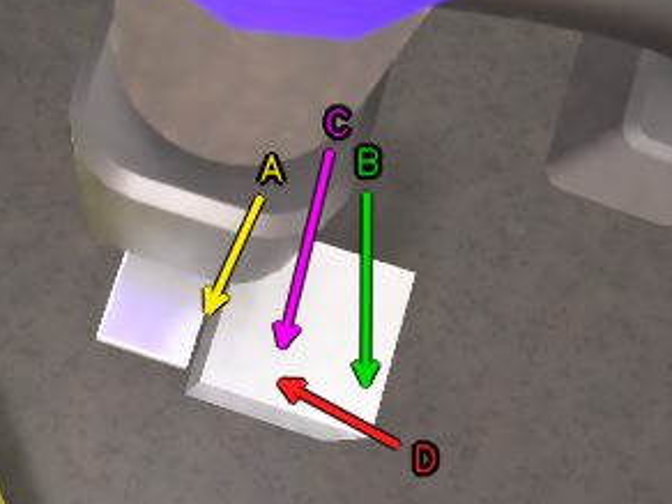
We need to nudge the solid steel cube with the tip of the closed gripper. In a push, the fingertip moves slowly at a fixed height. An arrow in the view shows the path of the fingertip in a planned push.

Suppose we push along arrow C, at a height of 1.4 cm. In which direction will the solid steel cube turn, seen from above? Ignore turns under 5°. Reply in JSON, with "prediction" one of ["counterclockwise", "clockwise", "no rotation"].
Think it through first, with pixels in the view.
The push goes from (329, 153) to (282, 344).
In the view, it goes mostly down.
The center of mass is at (290, 338). Projected to the push's height, it's at (283, 342).
The push's line passes through the center of mass.
Pushing down, through the center of mass, slides it with almost no turn.
Answer: {"prediction": "no rotation"}
